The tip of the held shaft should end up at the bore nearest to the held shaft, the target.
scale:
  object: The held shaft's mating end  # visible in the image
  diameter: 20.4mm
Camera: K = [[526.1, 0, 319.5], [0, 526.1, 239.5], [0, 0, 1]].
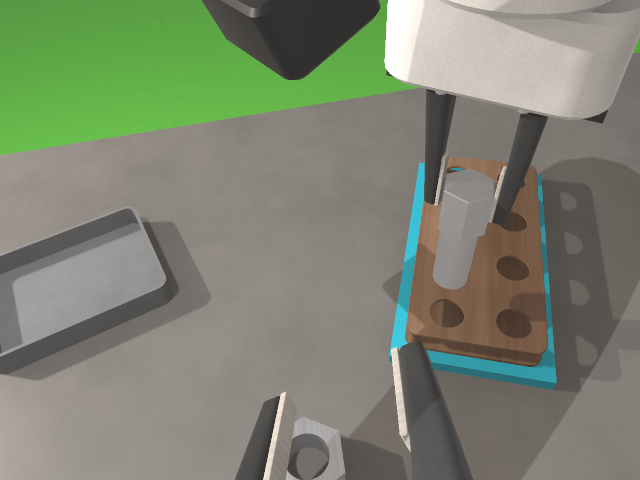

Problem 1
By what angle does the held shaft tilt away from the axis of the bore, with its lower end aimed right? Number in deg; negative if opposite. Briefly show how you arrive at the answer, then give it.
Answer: Lower end at [449, 278]
50 mm back along its center line: [462, 218]
If it were straight, that would be at [461, 220]
The difference has a component of 0.5 px right
At about 1.93 px/mm, that's 0.5 / 1.93 = 0.3 mm
Its upper end leans asin(0.3 / 50) = 0° that way
Answer: 0

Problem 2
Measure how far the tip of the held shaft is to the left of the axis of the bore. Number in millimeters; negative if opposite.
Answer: 2.9

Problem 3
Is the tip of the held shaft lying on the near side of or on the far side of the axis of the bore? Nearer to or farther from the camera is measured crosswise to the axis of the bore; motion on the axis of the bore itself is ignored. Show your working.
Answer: Lower end at [449, 278], bore at [446, 313]
Gap along the axis ≈ 24.7 mm
Pushed straight in, it lands at [444, 301]
Its miss has a component of 10.2 px to the far side
Scale that way ≈ 1.28 px/mm
Offset = 10.2 / 1.28 = 8.0 mm
Answer: Far side

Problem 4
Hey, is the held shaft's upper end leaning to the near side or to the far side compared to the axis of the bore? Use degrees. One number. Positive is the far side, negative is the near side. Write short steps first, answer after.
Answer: Lower end at [449, 278]
50 mm back along its center line: [462, 218]
If it were straight, that would be at [461, 220]
The difference has a component of 2.7 px to the far side
At about 1.32 px/mm, that's 2.7 / 1.32 = 2.0 mm
Its upper end leans asin(2.0 / 50) = 2° that way, so its lower end points to the near side
Answer: 2
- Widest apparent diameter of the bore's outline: 35 px
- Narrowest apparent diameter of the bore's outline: 28 px
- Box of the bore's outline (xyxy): [429, 299, 464, 327]
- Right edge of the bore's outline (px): [464, 317]
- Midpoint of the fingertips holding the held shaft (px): [464, 210]
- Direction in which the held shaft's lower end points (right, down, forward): [0.04, 0.70, 0.72]
